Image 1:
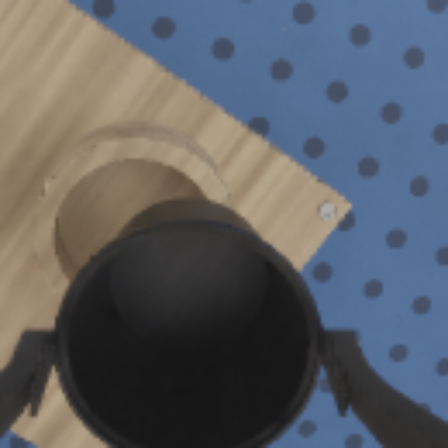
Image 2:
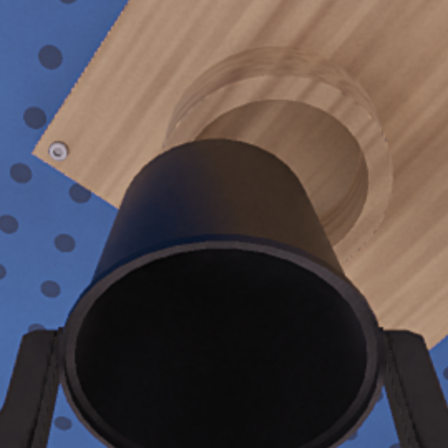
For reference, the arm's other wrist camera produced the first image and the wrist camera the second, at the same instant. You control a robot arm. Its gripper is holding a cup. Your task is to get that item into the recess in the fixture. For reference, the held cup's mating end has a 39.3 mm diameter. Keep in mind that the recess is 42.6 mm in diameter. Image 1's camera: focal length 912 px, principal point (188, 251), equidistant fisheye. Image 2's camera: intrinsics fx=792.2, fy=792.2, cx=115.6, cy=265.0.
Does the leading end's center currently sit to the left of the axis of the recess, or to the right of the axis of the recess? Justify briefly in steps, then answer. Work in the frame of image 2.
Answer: Leading end at (213, 224), recess at (271, 188)
Gap along the axis ≈ 21.8 mm
Pushed straight in, it lands at (217, 178)
Its miss has a component of 54.3 px to the left
Scale that way ≈ 4.42 px/mm
Offset = 54.3 / 4.42 = 12.3 mm
Final answer: Left
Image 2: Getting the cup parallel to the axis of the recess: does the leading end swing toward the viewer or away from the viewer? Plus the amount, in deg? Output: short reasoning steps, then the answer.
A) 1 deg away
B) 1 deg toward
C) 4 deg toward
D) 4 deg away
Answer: Leading end at (213, 224)
30 mm back along its center line: (216, 316)
If it were straight, that would be at (206, 307)
The difference has a component of 8.7 px away from the viewer
At about 4.65 px/mm, that's 8.7 / 4.65 = 1.9 mm
Its rear end leans asin(1.9 / 30) = 4° that way, so its leading end points toward the viewer
Final answer: D
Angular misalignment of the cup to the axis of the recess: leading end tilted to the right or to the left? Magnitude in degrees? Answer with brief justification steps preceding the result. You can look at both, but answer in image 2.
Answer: Leading end at (213, 224)
30 mm back along its center line: (216, 316)
If it were straight, that would be at (206, 307)
The difference has a component of 10.2 px to the right
At about 5.73 px/mm, that's 10.2 / 5.73 = 1.8 mm
Its rear end leans asin(1.8 / 30) = 3° that way, so its leading end points to the left
Final answer: 3 deg left
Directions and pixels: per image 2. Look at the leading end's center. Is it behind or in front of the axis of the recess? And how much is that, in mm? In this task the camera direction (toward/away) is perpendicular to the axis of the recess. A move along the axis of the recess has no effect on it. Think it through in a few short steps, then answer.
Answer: Image 2: leading end at (213, 224), recess at (271, 188)
Image 1: leading end at (188, 277), recess at (135, 238)
Let g be the gap along the axis, d the offset away from image 2's camera, and s the offset to the right in image 2
s ≈ -12.3 mm
In image 2 it looks 6.8 mm out along the axis: 0.45 g + 0.89 d + 0.07 s = 6.8
In image 1 it looks 9.6 mm out along the axis: 0.34 g - 0.94 d + 0.01 s = 9.6
Solving: g = 21.9 mm, d = -2.4 mm
Final answer: 2.4 mm in front
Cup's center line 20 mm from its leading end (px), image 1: (188, 307)
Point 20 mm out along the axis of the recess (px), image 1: (136, 266)
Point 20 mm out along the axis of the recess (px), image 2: (273, 231)
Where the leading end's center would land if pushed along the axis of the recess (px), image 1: (183, 246)
